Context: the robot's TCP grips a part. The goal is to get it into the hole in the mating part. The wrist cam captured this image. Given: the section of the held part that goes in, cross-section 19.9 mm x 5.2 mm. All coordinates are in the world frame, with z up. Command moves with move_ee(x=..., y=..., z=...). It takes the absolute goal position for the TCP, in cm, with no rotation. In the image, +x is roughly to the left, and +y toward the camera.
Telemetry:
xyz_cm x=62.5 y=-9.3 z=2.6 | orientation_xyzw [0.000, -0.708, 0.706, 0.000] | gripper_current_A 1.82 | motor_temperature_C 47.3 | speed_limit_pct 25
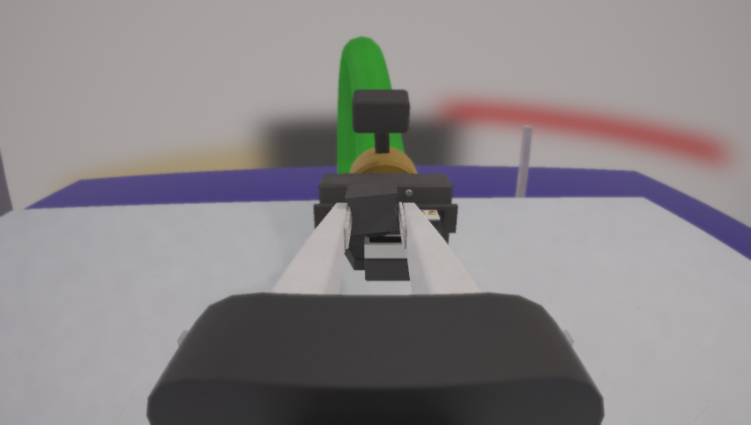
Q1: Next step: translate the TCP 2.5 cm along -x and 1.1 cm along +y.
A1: move_ee(x=60.0, y=-8.2, z=2.6)
